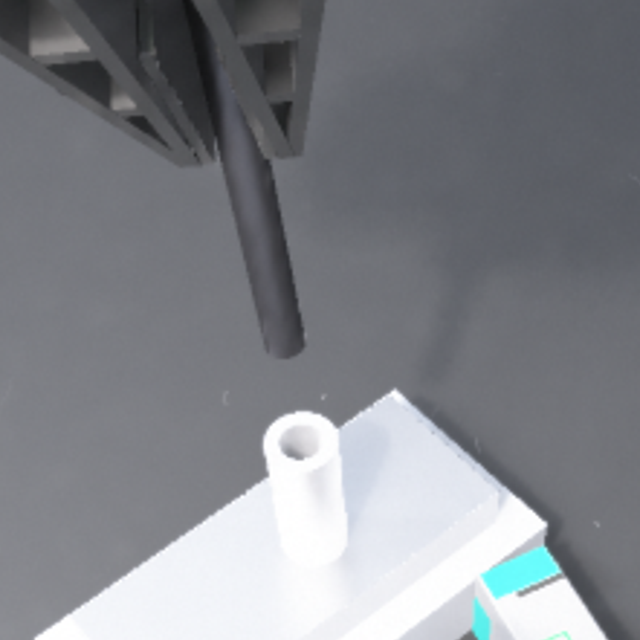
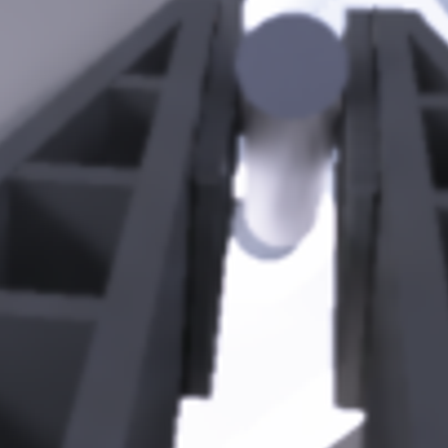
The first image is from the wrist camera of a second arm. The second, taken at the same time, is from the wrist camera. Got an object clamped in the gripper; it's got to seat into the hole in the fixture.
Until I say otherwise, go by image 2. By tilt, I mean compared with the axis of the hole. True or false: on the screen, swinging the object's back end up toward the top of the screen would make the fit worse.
True
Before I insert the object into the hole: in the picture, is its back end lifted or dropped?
Lifted
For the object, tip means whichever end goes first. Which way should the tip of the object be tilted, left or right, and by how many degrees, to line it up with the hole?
Left, 3 degrees
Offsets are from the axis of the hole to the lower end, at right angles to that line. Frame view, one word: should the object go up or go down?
up
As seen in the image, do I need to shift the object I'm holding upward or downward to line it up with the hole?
upward
